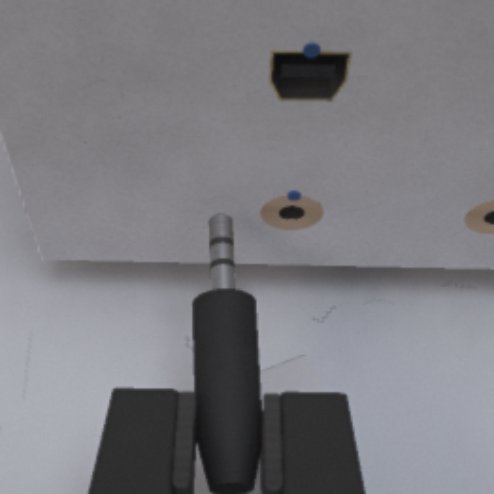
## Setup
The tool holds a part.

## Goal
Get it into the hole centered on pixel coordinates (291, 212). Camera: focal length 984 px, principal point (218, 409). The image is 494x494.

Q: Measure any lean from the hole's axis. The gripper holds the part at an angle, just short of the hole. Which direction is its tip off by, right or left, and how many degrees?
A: Left, 3.4 degrees
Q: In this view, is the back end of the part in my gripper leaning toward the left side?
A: No
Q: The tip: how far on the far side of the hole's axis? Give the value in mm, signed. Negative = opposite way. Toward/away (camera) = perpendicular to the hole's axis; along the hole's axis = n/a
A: -2.3
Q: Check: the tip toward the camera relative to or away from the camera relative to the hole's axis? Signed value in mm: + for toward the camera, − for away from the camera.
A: +2.3
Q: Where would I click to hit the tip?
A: (220, 217)
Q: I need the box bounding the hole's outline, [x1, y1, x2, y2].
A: [278, 205, 305, 220]
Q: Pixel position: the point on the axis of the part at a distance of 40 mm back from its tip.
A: (231, 481)
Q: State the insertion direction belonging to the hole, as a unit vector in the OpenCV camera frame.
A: [0.03, -0.93, 0.37]
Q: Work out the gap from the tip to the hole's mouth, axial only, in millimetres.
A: 2.4 mm
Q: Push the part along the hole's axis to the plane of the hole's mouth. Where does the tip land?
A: (221, 203)
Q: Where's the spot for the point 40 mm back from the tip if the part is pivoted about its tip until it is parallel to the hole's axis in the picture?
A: (212, 481)
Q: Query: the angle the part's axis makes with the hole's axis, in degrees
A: 3.4°
